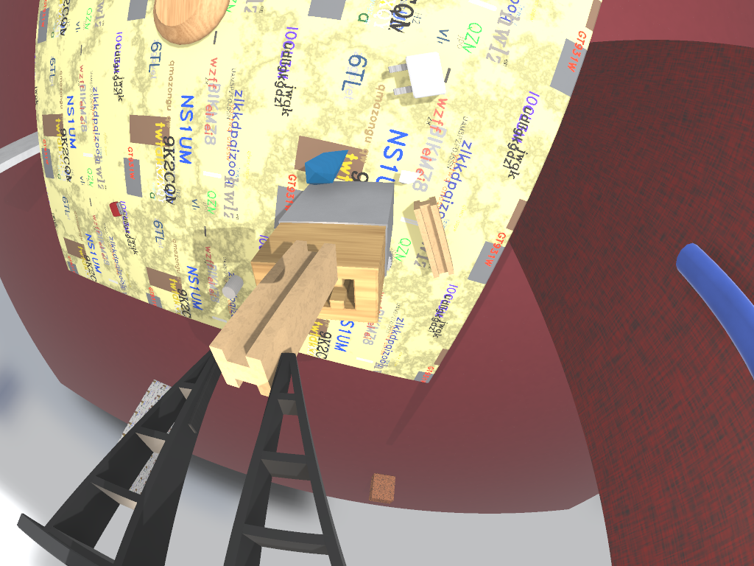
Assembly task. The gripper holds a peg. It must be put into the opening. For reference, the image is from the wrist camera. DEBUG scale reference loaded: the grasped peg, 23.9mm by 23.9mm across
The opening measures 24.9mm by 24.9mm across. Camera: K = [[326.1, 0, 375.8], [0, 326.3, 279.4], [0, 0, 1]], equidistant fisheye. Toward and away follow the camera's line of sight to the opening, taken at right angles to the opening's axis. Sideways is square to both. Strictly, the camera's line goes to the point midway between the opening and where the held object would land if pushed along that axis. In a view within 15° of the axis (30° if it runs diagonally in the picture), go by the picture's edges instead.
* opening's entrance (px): (335, 294)
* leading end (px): (317, 260)
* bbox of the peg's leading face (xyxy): [296, 240, 337, 279]
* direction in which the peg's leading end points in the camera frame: [0.21, -0.56, 0.80]
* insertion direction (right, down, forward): [0.10, -0.58, 0.81]
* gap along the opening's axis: 0.011 m
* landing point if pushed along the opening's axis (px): (321, 250)
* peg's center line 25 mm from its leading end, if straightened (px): (305, 285)

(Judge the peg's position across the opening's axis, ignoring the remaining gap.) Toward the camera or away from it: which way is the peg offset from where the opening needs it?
Toward

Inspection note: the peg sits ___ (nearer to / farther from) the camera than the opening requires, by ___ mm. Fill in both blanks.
Nearer to, 29 mm

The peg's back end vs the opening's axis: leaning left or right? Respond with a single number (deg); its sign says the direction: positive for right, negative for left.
-6

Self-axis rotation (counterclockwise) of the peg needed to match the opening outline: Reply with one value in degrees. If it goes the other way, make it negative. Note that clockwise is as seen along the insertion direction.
0

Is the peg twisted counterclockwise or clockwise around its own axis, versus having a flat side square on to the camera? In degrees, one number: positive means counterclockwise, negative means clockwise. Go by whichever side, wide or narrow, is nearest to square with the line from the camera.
35

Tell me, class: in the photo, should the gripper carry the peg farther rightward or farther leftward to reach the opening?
It should carry it farther rightward.
